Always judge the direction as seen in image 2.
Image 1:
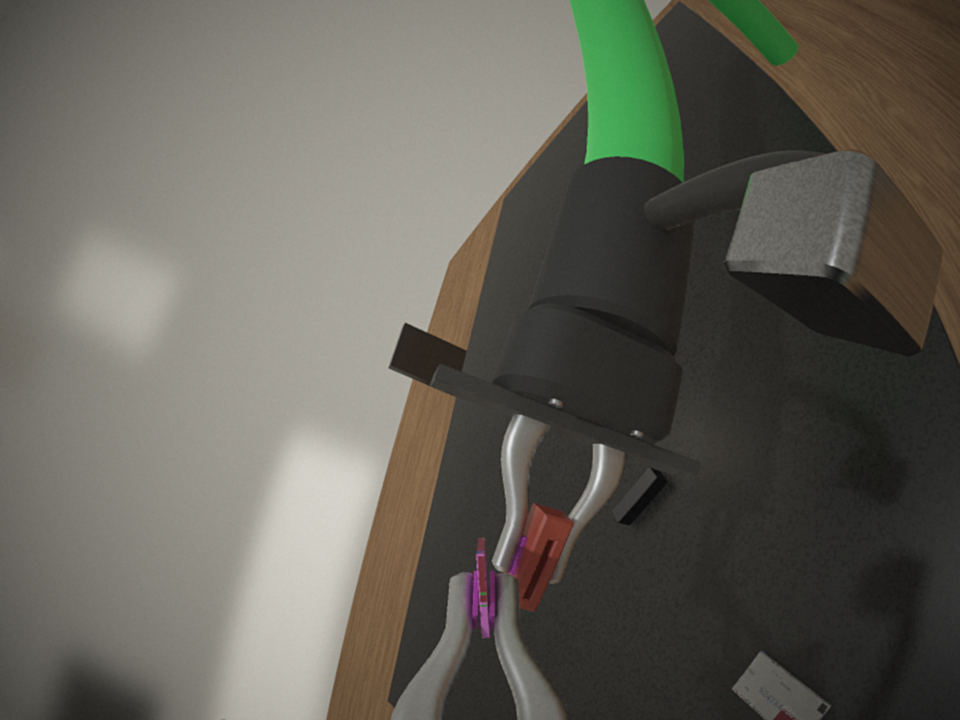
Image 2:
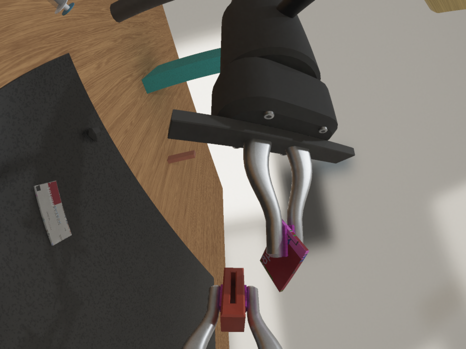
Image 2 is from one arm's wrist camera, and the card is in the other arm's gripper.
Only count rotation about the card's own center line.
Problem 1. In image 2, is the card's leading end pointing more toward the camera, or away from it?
Away
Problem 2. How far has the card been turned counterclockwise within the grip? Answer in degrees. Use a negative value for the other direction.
5
